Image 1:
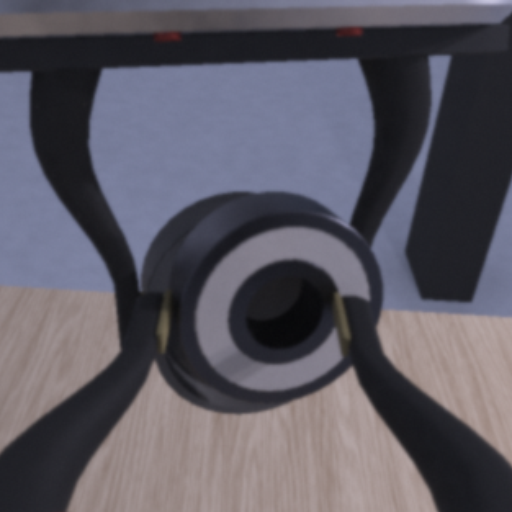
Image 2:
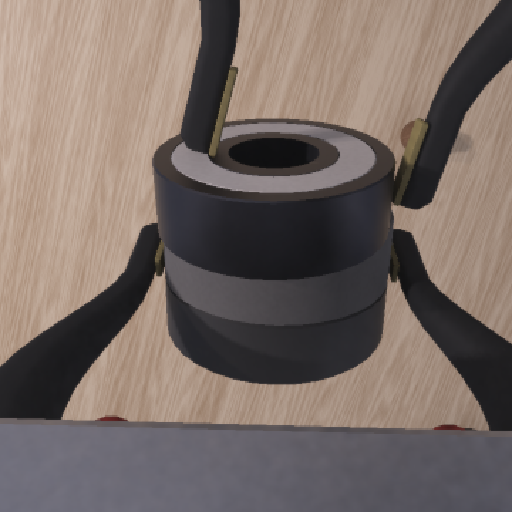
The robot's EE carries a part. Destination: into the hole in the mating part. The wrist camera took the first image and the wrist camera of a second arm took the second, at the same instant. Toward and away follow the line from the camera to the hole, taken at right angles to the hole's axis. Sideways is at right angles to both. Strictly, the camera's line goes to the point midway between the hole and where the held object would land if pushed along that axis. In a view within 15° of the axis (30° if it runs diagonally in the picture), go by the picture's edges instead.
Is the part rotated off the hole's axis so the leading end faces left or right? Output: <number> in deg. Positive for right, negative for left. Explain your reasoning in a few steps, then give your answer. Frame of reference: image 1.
Leading end at (266, 286)
10 mm back along its center line: (280, 307)
If it were straight, that would be at (279, 311)
The difference has a component of 2.8 px right
At about 5.05 px/mm, that's 2.8 / 5.05 = 0.6 mm
Its back end leans asin(0.6 / 10) = 3° that way, so its leading end points left
Answer: -3
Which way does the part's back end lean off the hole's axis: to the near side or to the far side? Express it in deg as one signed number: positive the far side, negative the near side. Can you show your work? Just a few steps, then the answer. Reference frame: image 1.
Leading end at (266, 286)
10 mm back along its center line: (280, 307)
If it were straight, that would be at (279, 311)
The difference has a component of 3.3 px to the near side
At about 4.08 px/mm, that's 3.3 / 4.08 = 0.8 mm
Its back end leans asin(0.8 / 10) = 5° that way, so its leading end points to the far side
Answer: -5
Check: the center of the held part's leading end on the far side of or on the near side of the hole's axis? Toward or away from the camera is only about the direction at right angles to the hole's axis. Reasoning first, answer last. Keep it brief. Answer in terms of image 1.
Image 1: leading end at (266, 286), hole at (257, 333)
Image 2: leading end at (273, 218), hole at (278, 205)
Let g be the gap along the axis, d the offset away from image 1's camera, and s the offset to the right in image 1
s ≈ 6.1 mm
In image 1 it looks -8.2 mm out along the axis: 0.61 g + 0.79 d - 0.03 s = -8.2
In image 2 it looks -2.4 mm out along the axis: 0.94 g + 0.3 d - 0.13 s = -2.4
Solving: g = 2.0 mm, d = -11.7 mm
Answer: Near side
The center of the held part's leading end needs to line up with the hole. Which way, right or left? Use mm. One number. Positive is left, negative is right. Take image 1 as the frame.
6.1
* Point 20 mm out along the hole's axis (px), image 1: (283, 389)
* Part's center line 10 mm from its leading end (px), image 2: (273, 167)
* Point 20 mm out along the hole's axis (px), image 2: (281, 109)
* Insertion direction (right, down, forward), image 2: [-0.02, 0.95, 0.32]
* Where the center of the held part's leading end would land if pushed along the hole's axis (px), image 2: (273, 229)
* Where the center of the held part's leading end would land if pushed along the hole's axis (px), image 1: (263, 281)
